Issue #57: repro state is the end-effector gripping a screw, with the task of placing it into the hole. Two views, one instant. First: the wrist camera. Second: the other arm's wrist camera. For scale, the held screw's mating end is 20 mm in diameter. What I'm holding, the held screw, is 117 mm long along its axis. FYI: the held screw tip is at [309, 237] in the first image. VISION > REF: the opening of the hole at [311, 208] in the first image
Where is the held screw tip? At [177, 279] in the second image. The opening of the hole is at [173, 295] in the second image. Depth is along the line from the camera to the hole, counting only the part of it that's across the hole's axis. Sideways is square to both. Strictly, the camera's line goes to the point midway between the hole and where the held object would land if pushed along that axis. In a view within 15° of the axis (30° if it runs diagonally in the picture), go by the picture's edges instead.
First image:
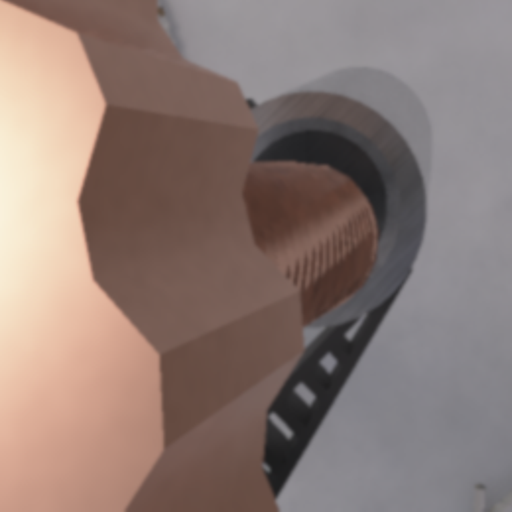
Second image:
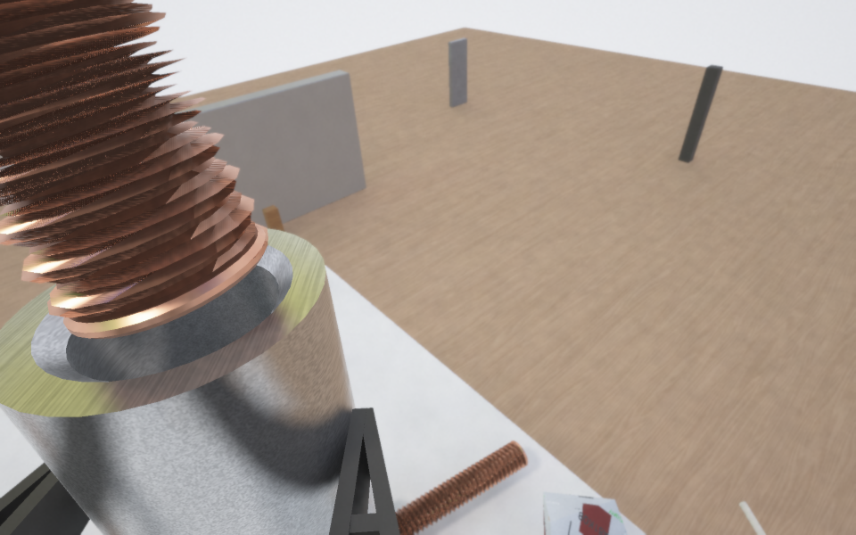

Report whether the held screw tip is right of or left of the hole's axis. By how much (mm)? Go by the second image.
0.9 mm right
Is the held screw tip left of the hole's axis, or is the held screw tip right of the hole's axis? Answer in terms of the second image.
Right
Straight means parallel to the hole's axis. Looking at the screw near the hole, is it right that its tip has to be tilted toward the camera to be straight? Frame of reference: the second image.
No
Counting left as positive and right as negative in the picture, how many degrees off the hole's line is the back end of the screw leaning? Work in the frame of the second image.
7°
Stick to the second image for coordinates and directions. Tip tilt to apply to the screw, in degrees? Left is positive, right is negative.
+7°
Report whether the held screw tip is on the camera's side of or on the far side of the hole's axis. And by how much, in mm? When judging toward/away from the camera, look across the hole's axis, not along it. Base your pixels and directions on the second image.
3.3 mm to the camera's side
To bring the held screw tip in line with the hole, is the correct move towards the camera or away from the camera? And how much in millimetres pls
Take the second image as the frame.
3.3 mm away
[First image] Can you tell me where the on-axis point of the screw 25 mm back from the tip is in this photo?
[258, 250]
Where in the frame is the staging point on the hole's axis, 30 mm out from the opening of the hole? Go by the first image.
[276, 257]
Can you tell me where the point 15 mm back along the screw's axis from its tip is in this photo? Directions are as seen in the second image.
[86, 131]
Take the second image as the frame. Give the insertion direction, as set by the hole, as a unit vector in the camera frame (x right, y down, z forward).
[0.06, 0.85, 0.52]
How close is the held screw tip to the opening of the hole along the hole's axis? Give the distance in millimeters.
3.4 mm
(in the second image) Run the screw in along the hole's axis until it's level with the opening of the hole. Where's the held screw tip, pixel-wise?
[188, 306]
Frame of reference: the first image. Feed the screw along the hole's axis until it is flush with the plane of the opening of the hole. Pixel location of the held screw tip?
[312, 232]
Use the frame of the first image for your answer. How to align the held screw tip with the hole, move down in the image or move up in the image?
Up
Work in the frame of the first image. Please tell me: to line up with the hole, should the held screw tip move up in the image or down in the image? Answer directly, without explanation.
Up
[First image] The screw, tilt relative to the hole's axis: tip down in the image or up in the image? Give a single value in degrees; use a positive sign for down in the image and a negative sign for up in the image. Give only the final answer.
8
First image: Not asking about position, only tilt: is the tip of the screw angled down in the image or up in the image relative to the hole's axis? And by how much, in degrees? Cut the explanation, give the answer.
8 degrees down
